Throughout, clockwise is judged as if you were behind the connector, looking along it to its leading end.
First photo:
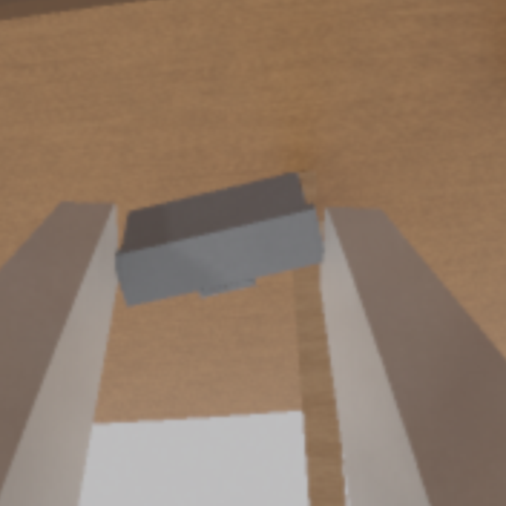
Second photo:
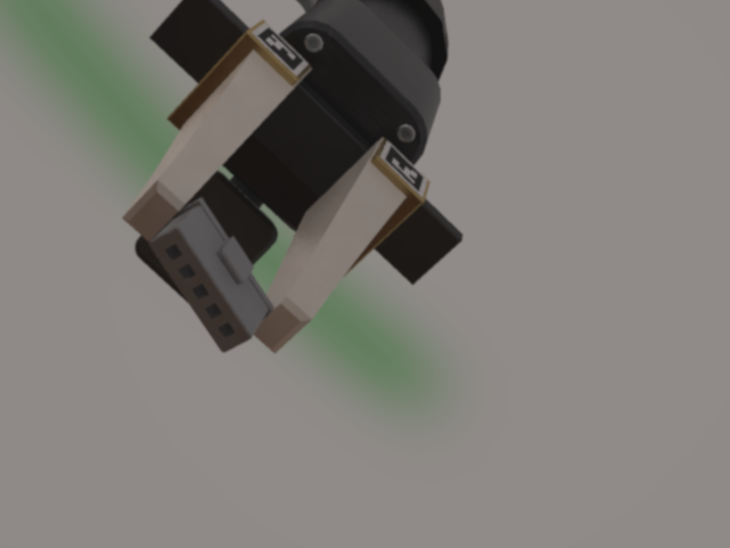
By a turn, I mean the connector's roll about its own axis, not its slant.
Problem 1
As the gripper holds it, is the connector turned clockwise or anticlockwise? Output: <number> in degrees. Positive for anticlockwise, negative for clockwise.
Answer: 15.0
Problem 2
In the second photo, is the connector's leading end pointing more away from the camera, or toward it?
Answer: Toward
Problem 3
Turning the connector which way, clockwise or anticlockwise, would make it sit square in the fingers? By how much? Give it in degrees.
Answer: Clockwise, 15.0°
